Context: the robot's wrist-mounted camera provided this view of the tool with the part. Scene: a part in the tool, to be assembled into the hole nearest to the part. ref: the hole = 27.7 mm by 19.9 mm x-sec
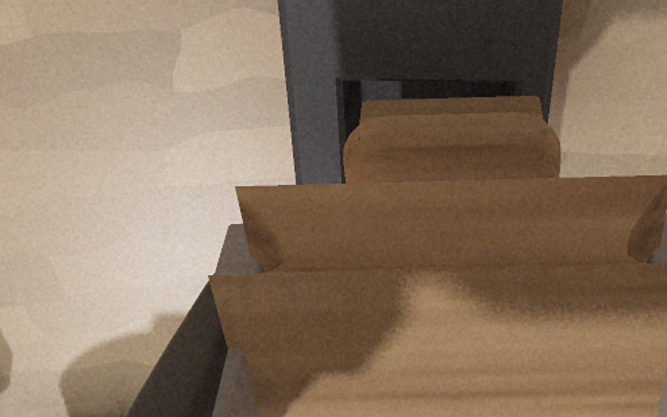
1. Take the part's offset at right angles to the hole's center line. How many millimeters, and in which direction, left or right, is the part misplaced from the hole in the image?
4 mm, right
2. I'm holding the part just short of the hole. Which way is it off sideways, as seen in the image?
Right.
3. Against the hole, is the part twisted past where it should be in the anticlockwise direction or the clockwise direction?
anticlockwise
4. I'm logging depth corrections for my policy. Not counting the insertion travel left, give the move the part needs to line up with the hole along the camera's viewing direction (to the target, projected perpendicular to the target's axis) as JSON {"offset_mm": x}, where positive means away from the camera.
{"offset_mm": 1}
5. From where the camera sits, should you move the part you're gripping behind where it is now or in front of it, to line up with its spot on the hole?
Behind
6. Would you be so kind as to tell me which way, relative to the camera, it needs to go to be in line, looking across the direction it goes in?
Away from the camera
